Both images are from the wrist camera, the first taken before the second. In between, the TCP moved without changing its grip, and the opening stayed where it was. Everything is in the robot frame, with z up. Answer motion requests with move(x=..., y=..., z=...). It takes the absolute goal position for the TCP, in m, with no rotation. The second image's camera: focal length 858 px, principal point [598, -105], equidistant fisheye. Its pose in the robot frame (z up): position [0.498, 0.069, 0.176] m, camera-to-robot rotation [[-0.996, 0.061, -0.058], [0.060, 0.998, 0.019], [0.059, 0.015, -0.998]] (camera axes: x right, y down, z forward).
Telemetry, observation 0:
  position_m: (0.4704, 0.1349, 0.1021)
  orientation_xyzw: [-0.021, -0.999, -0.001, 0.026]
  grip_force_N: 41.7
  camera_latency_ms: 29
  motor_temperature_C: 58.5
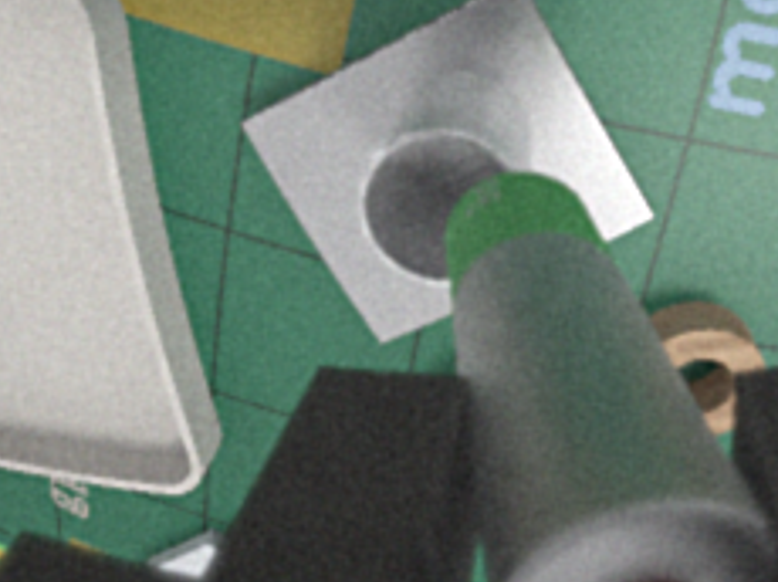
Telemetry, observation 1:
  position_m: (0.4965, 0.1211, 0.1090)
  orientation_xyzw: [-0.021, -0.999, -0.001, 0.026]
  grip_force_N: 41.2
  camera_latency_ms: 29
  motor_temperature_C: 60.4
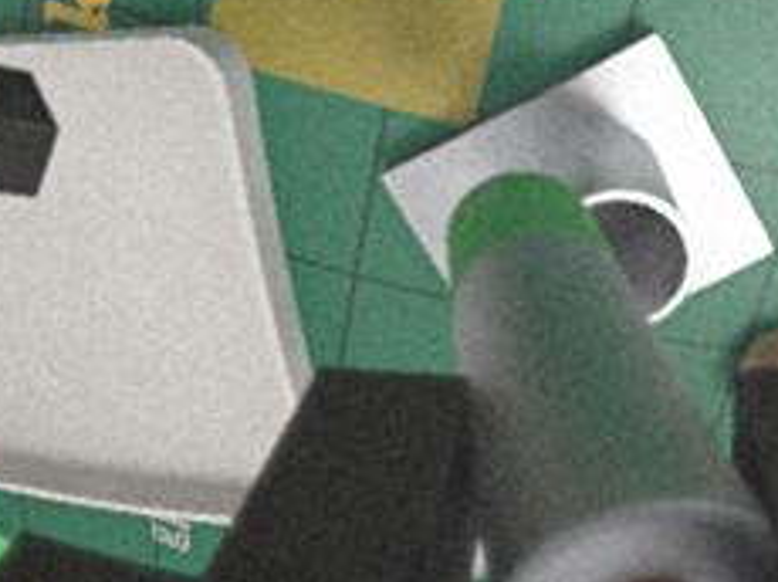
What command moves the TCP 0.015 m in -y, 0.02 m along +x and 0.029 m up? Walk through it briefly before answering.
Now at (0.4965, 0.1211, 0.1090)
Move by (0.0200, -0.0150, 0.0290)
x: 0.4965 + 0.0200 = 0.5165
y: 0.1211 - 0.0150 = 0.1061
z: 0.1090 + 0.0290 = 0.1380
Final answer: move(x=0.5165, y=0.1061, z=0.1380)
